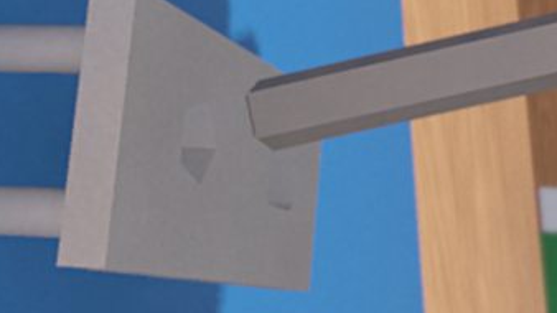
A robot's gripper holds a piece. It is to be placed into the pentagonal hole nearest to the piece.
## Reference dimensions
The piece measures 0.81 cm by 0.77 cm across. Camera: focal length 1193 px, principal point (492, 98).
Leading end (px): (258, 116)
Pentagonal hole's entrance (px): (198, 141)
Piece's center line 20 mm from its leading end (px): (432, 77)
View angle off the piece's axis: 71°
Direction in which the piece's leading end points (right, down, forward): [-0.97, 0.21, 0.13]
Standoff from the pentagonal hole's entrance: 0.0072 m
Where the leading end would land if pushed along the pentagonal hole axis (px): (198, 115)
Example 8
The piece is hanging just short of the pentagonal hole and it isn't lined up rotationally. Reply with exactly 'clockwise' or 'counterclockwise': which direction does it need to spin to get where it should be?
clockwise
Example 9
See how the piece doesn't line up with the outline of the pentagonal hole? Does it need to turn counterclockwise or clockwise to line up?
clockwise
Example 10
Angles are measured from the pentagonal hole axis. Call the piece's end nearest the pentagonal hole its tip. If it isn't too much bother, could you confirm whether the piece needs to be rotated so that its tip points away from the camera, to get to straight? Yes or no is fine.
Yes
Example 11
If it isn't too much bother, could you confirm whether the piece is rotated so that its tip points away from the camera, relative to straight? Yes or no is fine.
No
